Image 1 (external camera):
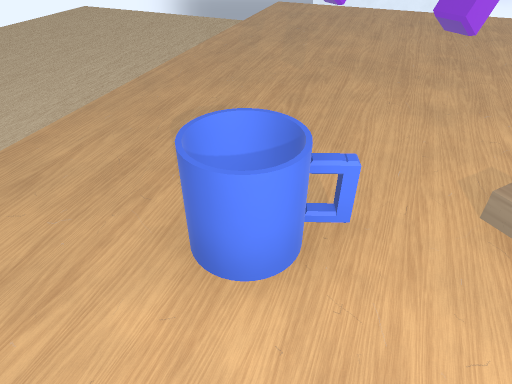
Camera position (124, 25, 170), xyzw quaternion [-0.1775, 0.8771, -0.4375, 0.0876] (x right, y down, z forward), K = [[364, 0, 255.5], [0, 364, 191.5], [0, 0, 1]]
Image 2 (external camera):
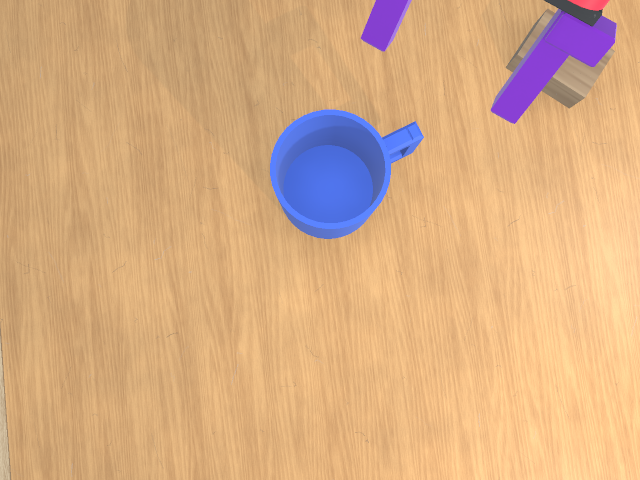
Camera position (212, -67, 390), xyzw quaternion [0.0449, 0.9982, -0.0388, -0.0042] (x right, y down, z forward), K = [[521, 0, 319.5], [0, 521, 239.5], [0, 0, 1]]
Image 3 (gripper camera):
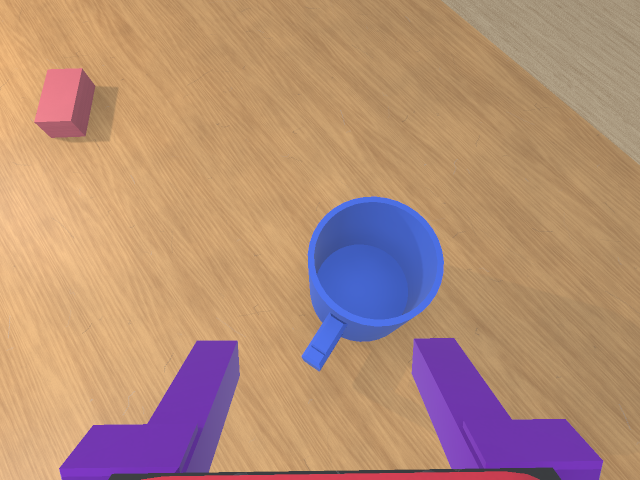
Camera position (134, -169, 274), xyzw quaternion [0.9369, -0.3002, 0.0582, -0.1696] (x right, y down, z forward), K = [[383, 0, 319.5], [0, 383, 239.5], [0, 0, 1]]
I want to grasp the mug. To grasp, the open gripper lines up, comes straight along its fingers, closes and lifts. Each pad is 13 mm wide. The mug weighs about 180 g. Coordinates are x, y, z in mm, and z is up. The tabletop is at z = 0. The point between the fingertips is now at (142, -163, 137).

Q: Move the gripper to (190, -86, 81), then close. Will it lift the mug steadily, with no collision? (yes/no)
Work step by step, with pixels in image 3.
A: Open fingertips: (259, 195) and (364, 195)
Their height above the table: 81 mm
Way in: clear.
Between the pads: nothing. They close 2 mm short of it.
Answer: no

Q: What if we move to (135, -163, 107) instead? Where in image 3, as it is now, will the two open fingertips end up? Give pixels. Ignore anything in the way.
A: (239, 371) and (382, 369)

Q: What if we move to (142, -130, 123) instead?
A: (204, 289) and (350, 288)

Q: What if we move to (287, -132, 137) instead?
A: (482, 99) and (614, 99)

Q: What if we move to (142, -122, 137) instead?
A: (181, 262) and (340, 261)
